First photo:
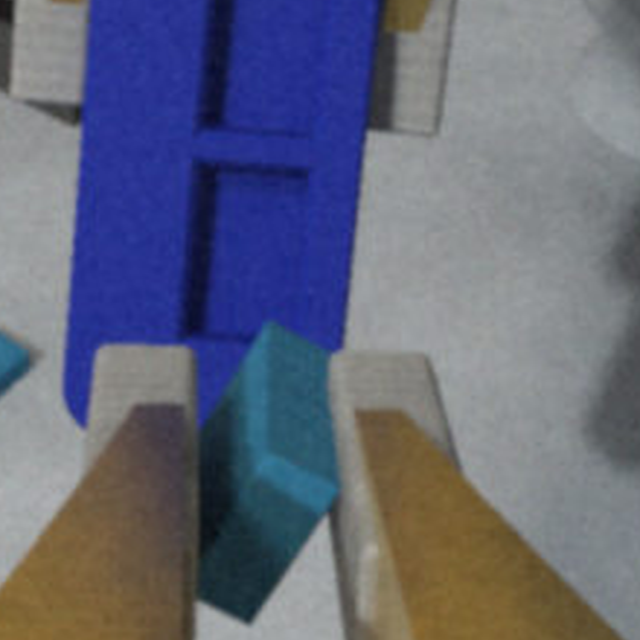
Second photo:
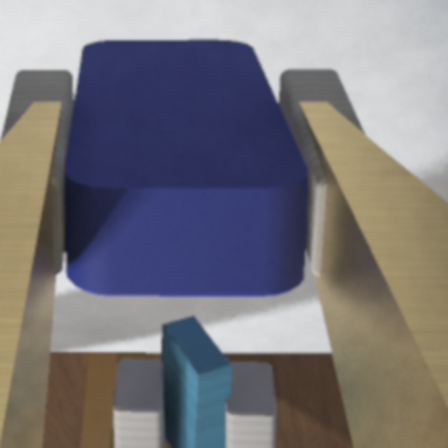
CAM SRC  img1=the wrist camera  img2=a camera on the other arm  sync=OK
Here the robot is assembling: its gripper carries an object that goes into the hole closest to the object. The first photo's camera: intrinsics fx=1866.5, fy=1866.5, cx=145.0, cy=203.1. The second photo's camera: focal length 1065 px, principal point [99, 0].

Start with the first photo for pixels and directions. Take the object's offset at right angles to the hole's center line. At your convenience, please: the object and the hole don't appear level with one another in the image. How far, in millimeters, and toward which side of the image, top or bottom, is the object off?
Toward the bottom, 4.9 mm
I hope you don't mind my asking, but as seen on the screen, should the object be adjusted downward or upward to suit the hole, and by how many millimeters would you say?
Upward, 4.9 mm
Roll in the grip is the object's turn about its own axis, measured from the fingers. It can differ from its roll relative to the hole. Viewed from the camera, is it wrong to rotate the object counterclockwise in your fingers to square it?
No
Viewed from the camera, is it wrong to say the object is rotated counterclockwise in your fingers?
Yes
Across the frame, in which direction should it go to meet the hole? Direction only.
left
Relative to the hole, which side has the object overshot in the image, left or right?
Right
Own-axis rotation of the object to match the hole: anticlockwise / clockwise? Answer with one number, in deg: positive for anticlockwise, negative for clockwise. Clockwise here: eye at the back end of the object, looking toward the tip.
24.2
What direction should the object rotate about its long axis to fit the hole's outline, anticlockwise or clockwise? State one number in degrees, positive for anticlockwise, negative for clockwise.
24.2
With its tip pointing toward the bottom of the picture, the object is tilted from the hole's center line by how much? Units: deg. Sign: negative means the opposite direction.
-9.5
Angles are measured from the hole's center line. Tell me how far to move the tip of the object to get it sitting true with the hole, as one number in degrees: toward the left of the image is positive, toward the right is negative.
1.7°
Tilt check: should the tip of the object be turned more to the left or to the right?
left
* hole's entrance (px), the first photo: [246, 258]
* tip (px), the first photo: [261, 397]
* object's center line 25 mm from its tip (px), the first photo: [258, 528]
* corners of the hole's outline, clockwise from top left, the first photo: [199, 165], [309, 175], [292, 350], [183, 340]
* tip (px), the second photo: [196, 342]
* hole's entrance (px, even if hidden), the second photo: [193, 157]
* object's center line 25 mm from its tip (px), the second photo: [191, 440]
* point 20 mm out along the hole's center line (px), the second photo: [191, 258]
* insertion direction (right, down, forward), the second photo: [-0.01, -0.98, -0.22]
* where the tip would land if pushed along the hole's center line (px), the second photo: [198, 148]
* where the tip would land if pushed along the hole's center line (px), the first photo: [253, 298]
